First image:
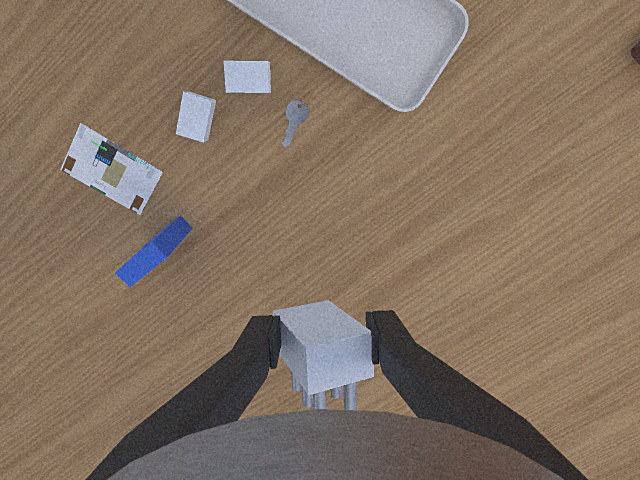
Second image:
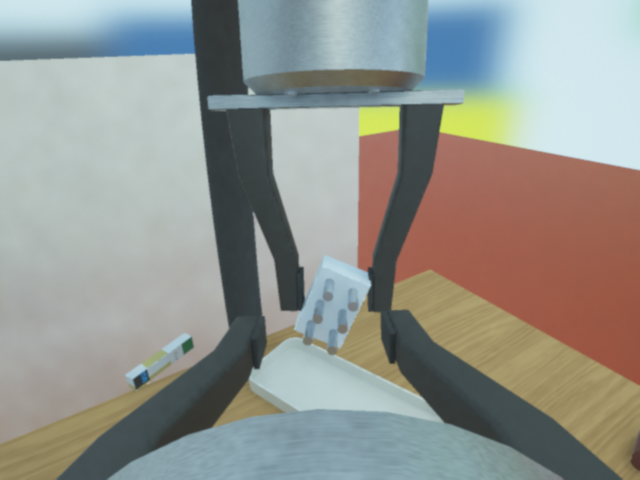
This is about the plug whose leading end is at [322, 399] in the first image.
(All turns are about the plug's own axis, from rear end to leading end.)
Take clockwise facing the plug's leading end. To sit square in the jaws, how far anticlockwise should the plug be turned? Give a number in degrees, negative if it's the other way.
23
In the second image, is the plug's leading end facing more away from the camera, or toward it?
toward
